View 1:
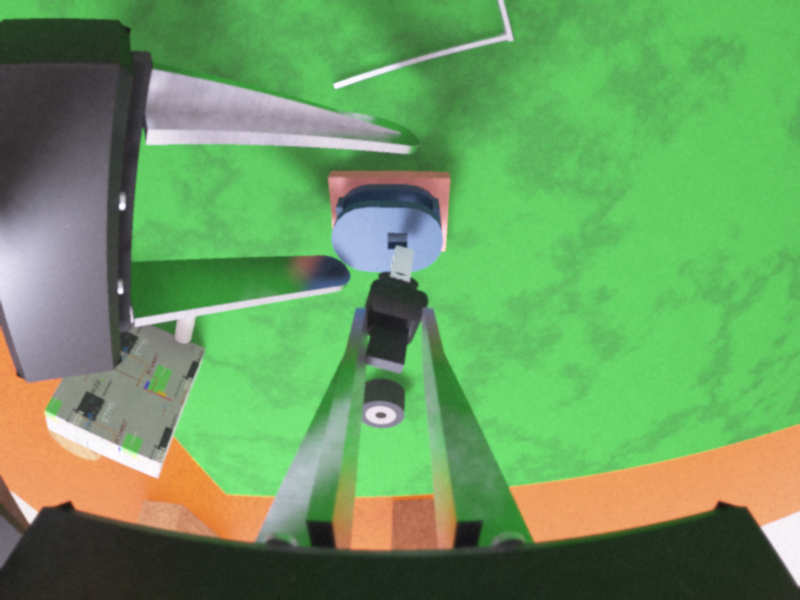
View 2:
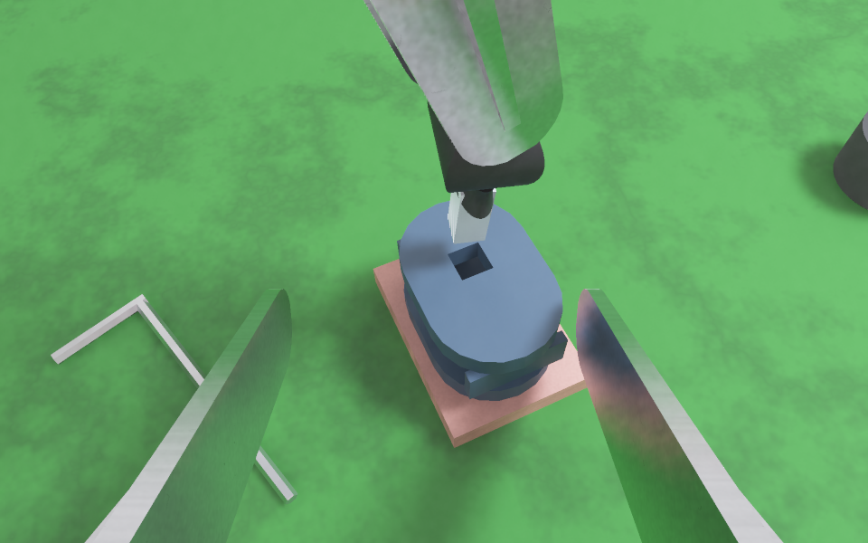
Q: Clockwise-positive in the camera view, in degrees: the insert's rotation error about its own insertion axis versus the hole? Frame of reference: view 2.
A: 14°
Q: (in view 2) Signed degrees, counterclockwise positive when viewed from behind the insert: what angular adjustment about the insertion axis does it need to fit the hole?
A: +14
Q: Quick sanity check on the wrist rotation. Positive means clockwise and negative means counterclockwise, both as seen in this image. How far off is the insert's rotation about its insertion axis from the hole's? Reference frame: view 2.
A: 14°
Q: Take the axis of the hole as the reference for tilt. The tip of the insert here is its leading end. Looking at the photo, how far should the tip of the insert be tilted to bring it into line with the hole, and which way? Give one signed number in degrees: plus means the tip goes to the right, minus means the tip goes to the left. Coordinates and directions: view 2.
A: 5°
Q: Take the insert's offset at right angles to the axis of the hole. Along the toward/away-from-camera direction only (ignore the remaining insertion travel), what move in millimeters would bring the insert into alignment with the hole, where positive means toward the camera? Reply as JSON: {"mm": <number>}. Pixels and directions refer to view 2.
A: {"mm": 2.2}
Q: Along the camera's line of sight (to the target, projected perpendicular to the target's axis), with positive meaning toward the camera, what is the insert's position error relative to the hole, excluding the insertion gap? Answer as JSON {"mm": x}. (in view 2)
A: {"mm": -2.2}
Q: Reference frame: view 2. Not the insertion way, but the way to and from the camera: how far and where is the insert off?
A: 2.2 mm too far from the camera
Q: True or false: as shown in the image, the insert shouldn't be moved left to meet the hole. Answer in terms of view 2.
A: True
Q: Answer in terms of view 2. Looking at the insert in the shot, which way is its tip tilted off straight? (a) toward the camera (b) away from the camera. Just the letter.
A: b
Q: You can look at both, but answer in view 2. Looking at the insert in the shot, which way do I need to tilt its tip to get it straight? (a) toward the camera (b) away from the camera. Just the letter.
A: a
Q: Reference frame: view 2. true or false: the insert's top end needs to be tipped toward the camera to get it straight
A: false
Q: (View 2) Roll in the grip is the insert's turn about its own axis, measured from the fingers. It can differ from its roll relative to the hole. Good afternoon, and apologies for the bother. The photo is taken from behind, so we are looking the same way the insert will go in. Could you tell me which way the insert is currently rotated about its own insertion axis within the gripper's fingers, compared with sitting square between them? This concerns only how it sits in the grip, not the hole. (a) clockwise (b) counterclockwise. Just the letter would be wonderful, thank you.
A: a
